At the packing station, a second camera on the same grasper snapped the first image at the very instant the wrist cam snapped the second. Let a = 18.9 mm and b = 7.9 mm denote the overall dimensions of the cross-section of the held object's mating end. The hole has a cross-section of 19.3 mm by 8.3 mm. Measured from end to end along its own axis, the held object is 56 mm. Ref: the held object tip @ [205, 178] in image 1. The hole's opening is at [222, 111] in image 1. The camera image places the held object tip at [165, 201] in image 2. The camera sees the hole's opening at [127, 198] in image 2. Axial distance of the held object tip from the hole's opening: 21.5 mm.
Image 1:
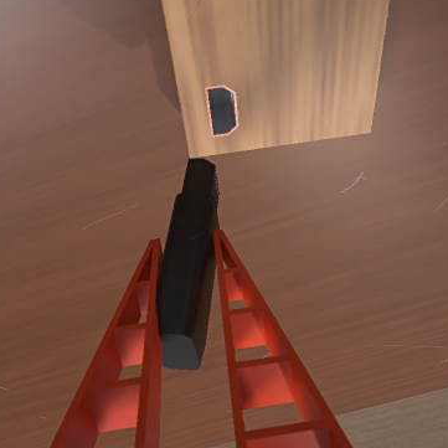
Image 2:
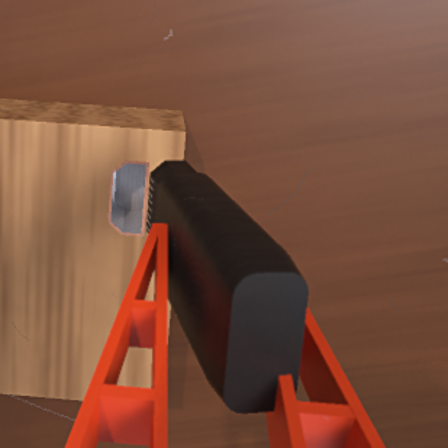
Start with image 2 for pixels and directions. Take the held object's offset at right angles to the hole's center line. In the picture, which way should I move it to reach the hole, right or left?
left
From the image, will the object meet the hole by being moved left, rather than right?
Yes
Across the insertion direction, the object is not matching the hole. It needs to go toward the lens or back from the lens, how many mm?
Back from the lens, 8.6 mm.
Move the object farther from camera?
Yes
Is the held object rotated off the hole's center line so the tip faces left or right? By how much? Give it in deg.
13° left
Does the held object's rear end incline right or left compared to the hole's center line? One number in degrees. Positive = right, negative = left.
13
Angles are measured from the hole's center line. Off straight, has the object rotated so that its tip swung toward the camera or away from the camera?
Away from the camera
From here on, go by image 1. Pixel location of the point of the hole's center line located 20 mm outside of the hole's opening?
[229, 150]
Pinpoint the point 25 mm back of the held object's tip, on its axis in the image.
[193, 245]
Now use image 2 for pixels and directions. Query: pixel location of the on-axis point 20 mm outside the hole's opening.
[123, 232]
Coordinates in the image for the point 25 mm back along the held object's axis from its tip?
[198, 247]
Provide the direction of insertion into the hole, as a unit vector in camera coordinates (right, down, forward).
[0.06, -0.25, 0.97]
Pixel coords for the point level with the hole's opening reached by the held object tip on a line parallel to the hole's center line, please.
[163, 168]
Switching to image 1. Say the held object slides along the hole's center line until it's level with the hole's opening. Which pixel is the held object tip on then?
[199, 135]
